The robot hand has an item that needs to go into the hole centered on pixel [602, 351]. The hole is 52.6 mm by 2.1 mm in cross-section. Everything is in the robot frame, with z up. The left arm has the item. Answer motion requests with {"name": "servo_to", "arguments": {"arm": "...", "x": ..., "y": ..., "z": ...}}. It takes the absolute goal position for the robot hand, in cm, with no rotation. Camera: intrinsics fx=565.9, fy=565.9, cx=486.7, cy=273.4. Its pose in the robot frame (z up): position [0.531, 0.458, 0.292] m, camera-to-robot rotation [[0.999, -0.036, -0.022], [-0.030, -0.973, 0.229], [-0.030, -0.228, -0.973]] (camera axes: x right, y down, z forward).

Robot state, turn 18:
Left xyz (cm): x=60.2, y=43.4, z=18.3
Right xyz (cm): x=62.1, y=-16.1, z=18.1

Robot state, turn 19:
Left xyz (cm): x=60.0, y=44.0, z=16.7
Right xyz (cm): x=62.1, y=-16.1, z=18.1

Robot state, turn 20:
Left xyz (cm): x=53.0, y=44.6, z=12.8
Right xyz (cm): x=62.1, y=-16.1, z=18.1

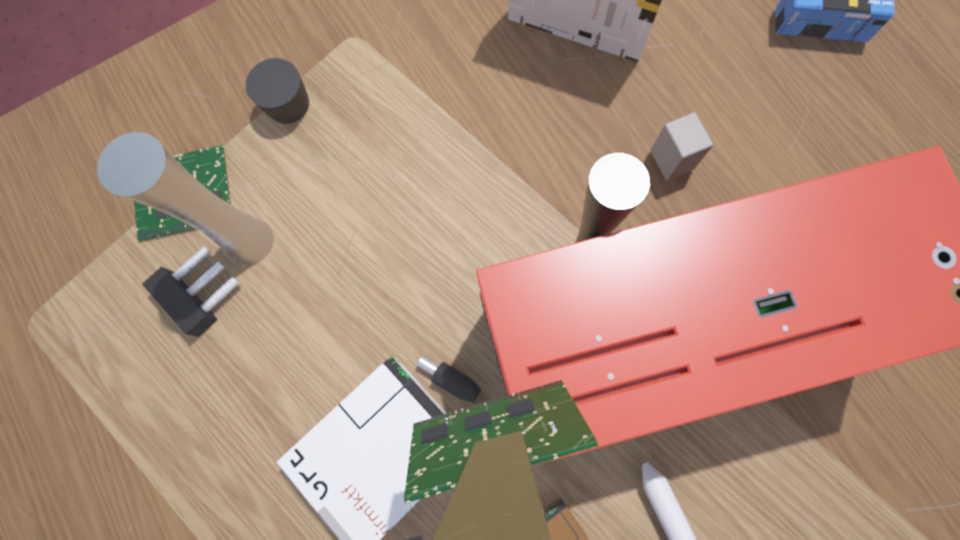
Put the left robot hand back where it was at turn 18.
{"name": "servo_to", "arguments": {"arm": "left", "x": 60.2, "y": 43.4, "z": 18.3}}
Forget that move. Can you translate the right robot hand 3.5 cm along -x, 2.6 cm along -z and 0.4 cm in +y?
{"name": "servo_to", "arguments": {"arm": "right", "x": 58.6, "y": -15.7, "z": 15.5}}
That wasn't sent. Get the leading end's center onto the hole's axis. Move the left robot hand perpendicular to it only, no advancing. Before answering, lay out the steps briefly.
Now at x=53.0, y=44.6, z=12.8
Move by x=4.0, y=1.6, z=0.0
x: 53.0 + 4.0 = 57.0
y: 44.6 + 1.6 = 46.2
z: 12.8 + 0.0 = 12.8
Final answer: {"name": "servo_to", "arguments": {"arm": "left", "x": 57.0, "y": 46.2, "z": 12.8}}
